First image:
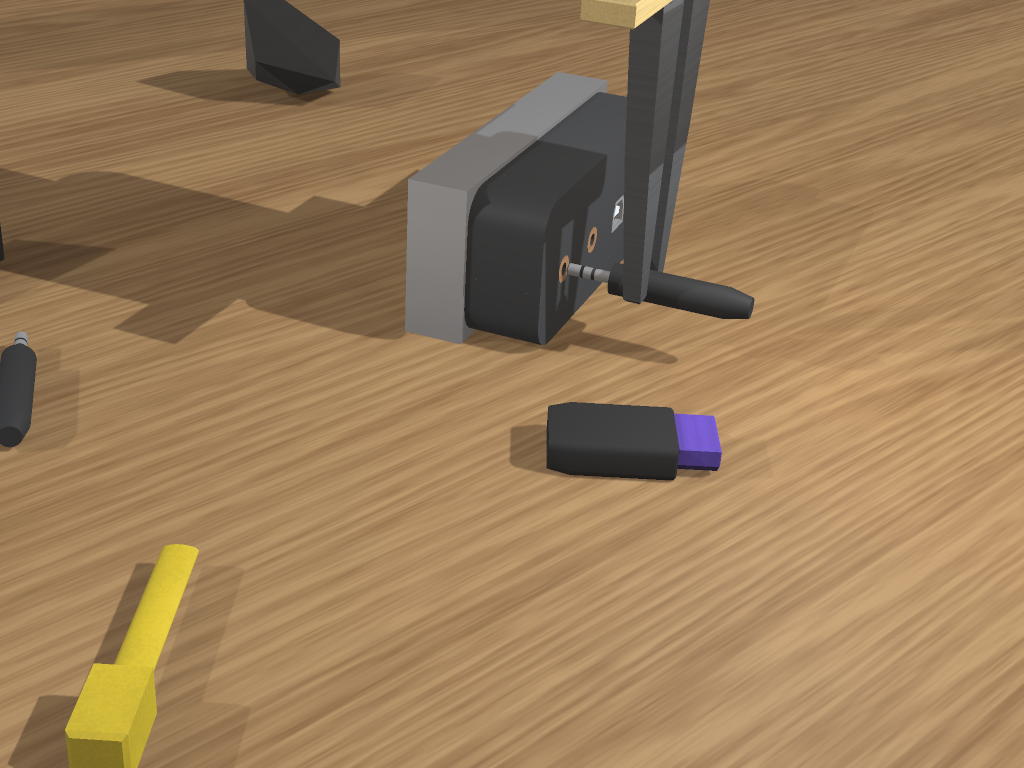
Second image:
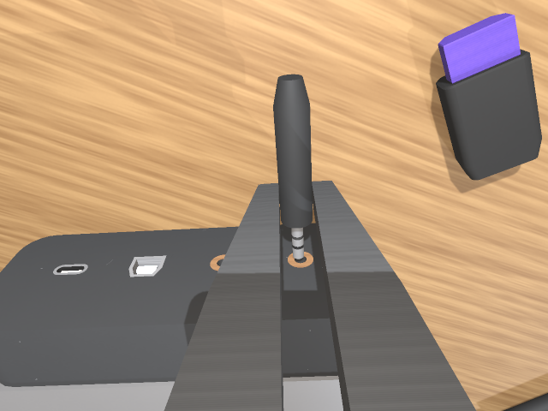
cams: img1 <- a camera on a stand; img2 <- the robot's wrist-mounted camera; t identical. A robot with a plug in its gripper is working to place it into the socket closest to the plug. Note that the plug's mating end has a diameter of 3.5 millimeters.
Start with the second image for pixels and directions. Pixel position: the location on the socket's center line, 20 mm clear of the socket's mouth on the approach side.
(298, 205)
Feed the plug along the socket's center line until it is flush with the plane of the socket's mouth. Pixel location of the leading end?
(298, 259)
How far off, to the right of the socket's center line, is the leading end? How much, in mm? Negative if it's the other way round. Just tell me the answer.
-1
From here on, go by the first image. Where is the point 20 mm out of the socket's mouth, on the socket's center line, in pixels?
(627, 283)
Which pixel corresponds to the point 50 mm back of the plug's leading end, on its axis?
(732, 304)
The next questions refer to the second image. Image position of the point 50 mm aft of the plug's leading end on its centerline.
(291, 100)
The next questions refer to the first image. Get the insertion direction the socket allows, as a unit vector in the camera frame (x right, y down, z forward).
[-0.92, -0.23, 0.32]
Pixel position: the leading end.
(568, 268)
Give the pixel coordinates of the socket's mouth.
(563, 269)
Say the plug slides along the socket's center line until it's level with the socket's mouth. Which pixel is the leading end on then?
(564, 267)
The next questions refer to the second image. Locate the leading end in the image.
(298, 256)
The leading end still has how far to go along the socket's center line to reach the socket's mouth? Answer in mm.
1 mm
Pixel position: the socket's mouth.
(300, 259)
